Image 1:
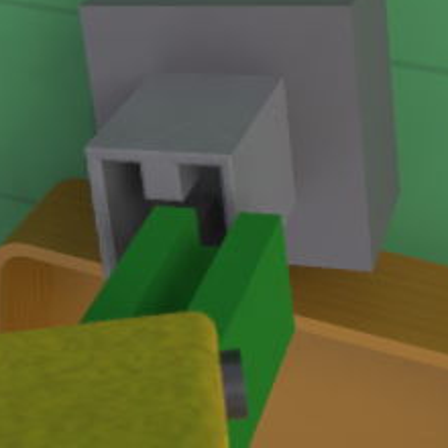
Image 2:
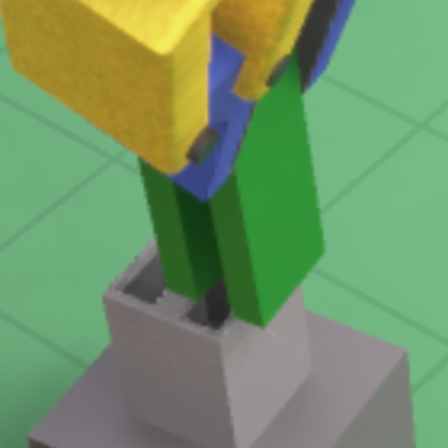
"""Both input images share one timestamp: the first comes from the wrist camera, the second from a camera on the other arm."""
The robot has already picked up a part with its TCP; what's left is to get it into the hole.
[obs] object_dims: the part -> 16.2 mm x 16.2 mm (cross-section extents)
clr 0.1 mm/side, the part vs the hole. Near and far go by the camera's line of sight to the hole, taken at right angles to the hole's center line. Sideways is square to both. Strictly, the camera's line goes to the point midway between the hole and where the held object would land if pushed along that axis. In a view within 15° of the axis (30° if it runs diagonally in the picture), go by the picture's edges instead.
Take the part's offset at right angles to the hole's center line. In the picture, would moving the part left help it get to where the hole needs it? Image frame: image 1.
Yes

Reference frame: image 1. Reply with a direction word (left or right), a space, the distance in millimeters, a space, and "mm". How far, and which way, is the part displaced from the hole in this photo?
right 9.4 mm
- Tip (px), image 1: [226, 264]
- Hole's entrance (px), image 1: [164, 223]
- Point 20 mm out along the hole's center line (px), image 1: [105, 308]
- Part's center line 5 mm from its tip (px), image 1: [214, 287]
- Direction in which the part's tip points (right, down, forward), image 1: [0.35, -0.34, 0.87]
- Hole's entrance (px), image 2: [199, 270]
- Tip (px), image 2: [247, 273]
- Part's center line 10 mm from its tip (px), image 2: [238, 224]
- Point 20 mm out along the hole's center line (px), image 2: [183, 169]
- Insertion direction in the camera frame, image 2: [0.05, 0.72, 0.69]
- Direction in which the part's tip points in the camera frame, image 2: [0.07, 0.69, 0.72]
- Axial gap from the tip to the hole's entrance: 5.7 mm
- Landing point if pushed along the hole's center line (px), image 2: [251, 301]
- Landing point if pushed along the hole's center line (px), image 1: [239, 241]
